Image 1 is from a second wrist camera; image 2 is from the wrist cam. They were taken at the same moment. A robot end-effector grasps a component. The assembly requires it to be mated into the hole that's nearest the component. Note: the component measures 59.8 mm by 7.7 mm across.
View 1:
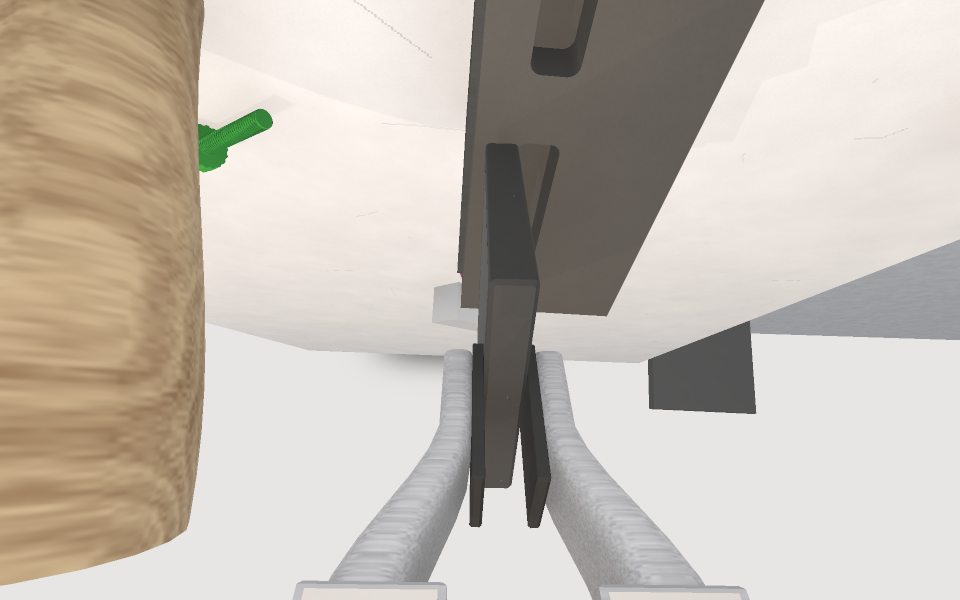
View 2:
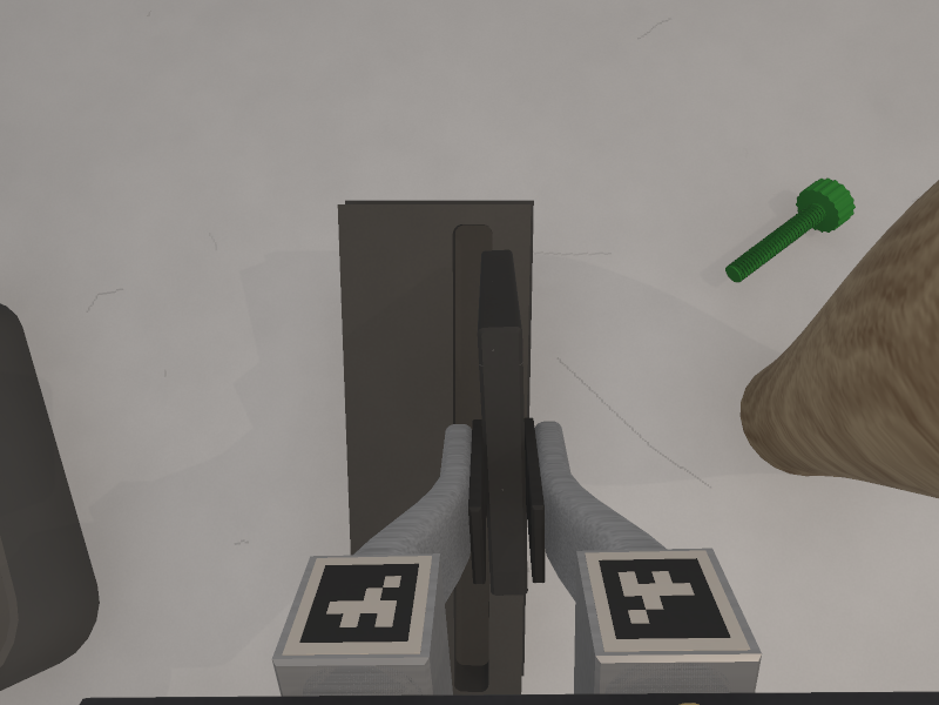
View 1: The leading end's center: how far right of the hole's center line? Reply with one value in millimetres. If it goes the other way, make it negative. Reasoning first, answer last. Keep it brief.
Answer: Leading end at (495, 249), hole at (520, 236)
Gap along the axis ≈ 9.5 mm
Pushed straight in, it lands at (494, 224)
Its miss has a component of 25.0 px left
Scale that way ≈ 3.49 px/mm
Offset = 25.0 / 3.49 = 7.2 mm
So: -7.2
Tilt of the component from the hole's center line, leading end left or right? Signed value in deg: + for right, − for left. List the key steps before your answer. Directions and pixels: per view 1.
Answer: Leading end at (495, 249)
50 mm back along its center line: (502, 394)
If it were straight, that would be at (496, 423)
The difference has a component of 7.9 px right
At about 4.96 px/mm, that's 7.9 / 4.96 = 1.6 mm
Its tail end leans asin(1.6 / 50) = 2° that way, so its leading end points left
So: -2
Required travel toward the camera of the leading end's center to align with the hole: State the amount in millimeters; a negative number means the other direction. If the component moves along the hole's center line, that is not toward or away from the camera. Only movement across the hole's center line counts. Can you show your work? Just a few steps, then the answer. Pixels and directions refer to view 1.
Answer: Leading end at (495, 249), hole at (520, 236)
Gap along the axis ≈ 9.5 mm
Pushed straight in, it lands at (494, 224)
Its miss has a component of 12.7 px toward the camera
Scale that way ≈ 2.5 px/mm
Offset = 12.7 / 2.5 = 5.1 mm
So: -5.1
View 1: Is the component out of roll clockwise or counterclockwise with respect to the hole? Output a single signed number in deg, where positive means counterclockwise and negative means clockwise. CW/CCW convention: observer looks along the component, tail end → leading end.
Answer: 3
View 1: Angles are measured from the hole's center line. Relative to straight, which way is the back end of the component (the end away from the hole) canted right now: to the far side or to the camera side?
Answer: Camera side
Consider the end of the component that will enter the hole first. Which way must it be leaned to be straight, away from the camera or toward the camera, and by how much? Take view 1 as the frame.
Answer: Toward the camera, 13°
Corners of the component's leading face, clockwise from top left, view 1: (488, 144), (515, 145), (500, 328), (479, 327)
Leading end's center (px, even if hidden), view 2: (500, 360)
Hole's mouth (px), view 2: (472, 339)
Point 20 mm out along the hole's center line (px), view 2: (469, 353)
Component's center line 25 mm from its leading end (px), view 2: (502, 405)
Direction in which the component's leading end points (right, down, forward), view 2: [0.04, -0.41, 0.91]
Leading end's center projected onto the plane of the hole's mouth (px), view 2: (500, 354)
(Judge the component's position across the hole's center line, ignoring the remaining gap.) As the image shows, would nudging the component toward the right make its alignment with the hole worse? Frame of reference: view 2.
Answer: Yes
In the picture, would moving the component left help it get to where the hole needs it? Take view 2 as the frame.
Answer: Yes
